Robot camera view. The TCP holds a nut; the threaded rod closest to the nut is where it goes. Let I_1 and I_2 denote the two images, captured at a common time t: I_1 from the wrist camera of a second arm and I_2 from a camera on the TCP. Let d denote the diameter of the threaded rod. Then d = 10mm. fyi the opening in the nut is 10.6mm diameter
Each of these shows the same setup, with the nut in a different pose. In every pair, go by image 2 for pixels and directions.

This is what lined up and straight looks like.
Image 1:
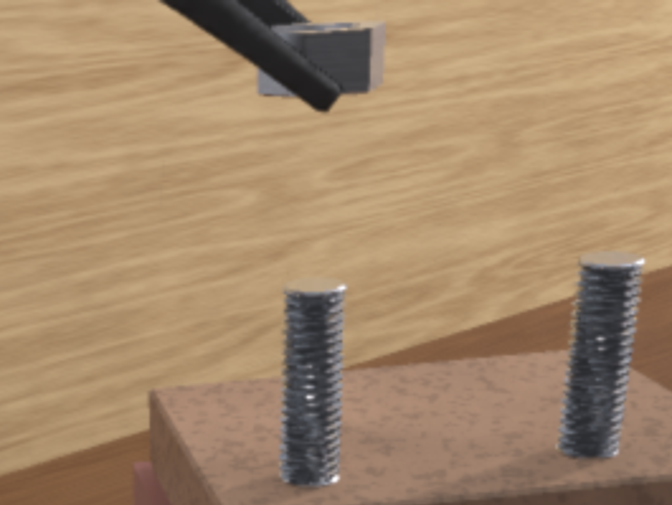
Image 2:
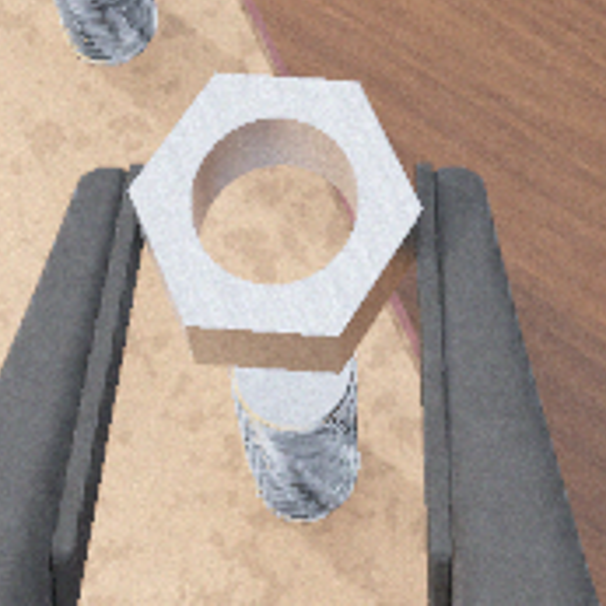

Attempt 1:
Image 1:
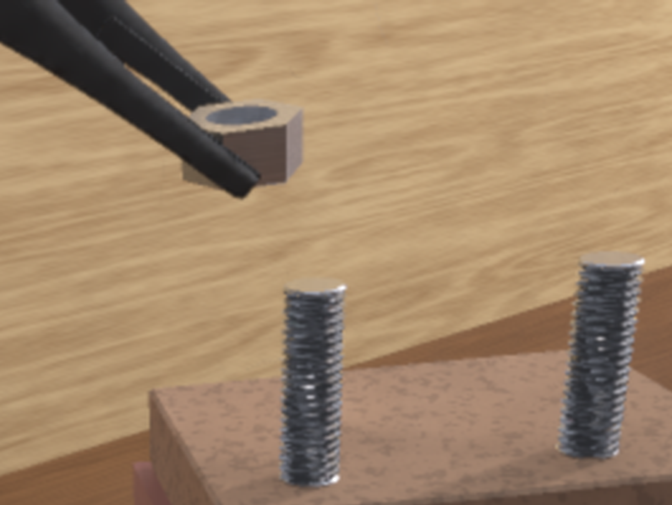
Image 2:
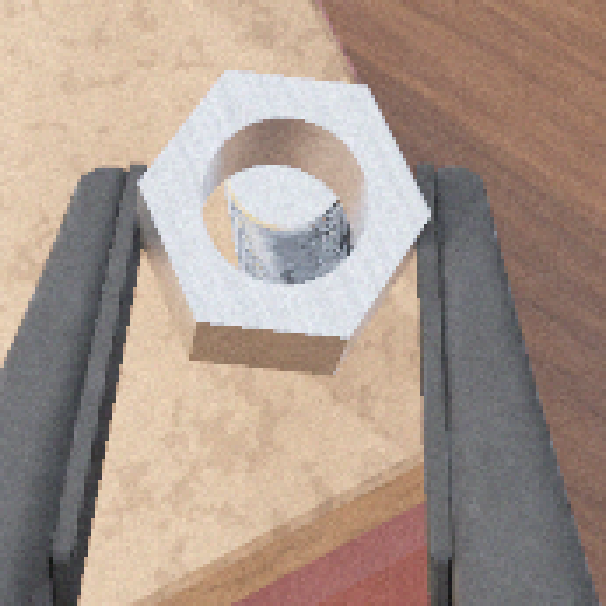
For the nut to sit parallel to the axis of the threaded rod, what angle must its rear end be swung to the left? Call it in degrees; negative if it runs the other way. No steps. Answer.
7
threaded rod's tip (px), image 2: (287, 166)
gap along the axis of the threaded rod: 16.6 mm

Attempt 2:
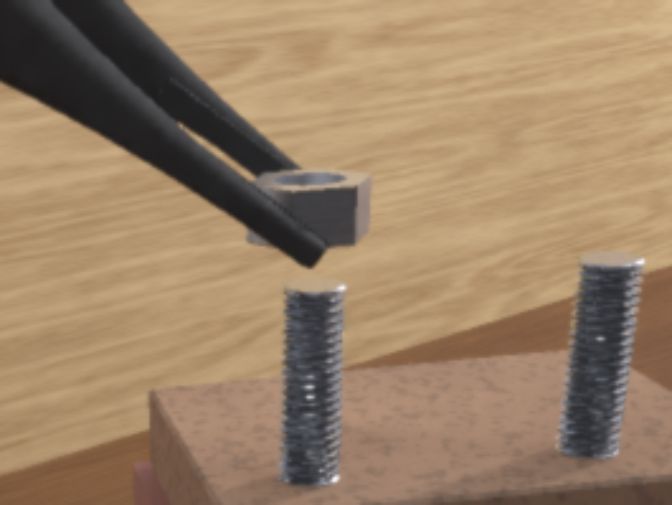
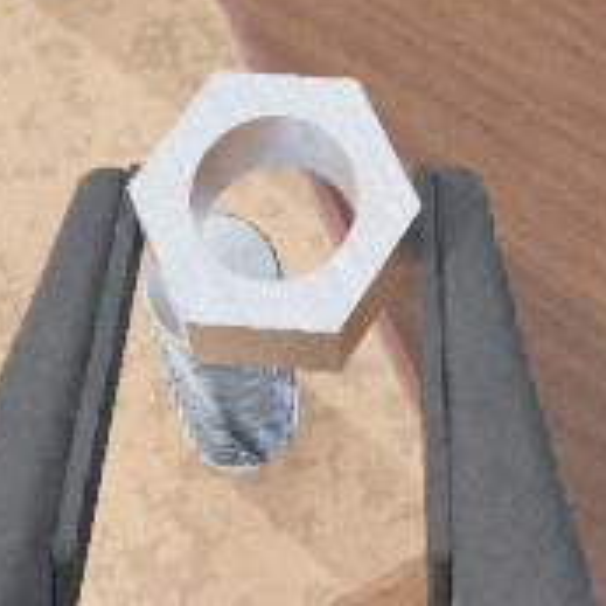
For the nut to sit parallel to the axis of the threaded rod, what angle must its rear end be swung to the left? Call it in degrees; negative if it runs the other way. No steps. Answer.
0
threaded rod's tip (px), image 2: (212, 279)
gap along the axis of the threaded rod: 8.1 mm
